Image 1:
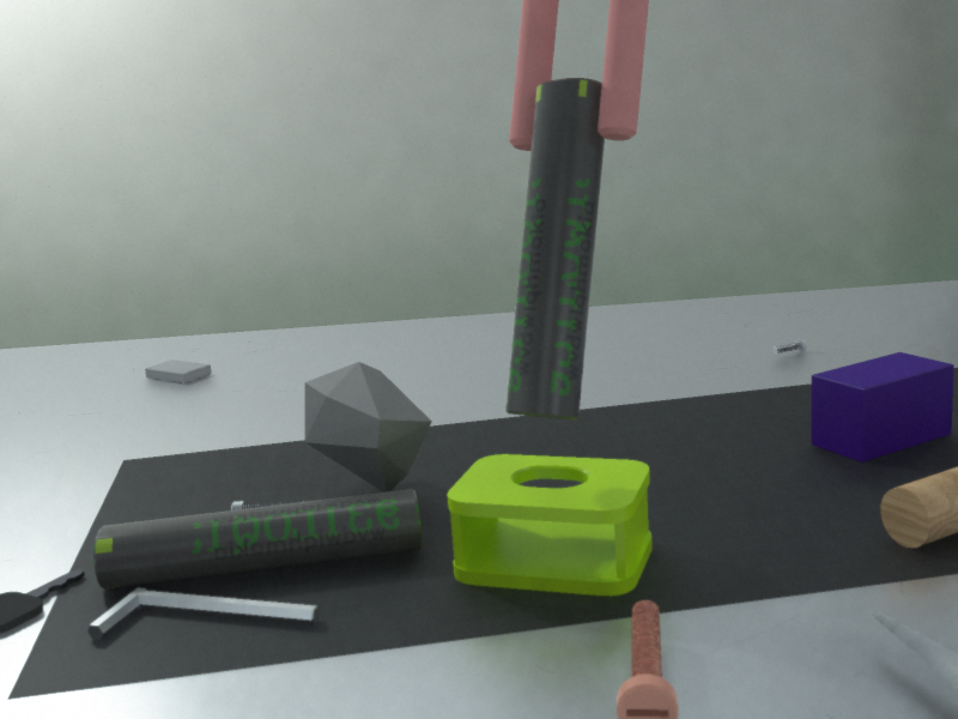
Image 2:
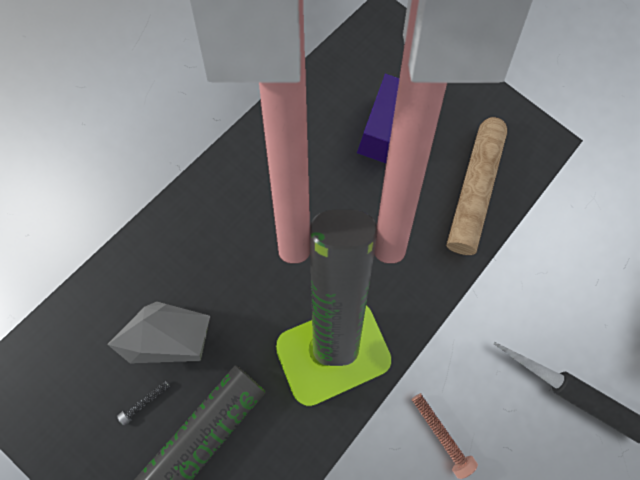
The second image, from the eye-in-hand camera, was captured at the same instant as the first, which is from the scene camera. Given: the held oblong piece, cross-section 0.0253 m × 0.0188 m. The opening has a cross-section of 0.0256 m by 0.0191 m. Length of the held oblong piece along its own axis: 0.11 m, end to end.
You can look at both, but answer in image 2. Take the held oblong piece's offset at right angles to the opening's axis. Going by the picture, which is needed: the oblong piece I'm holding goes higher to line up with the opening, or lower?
higher
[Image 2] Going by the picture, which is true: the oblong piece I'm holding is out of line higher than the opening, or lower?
lower
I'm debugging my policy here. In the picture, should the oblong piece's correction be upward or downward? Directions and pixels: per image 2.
Upward
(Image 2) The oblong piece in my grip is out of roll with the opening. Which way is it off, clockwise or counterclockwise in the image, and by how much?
Clockwise, by 24°.
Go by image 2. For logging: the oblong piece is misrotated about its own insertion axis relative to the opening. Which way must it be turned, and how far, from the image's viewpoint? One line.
counterclockwise 24 degrees
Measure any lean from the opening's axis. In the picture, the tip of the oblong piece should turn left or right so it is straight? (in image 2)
left
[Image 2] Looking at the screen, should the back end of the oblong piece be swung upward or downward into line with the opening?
downward
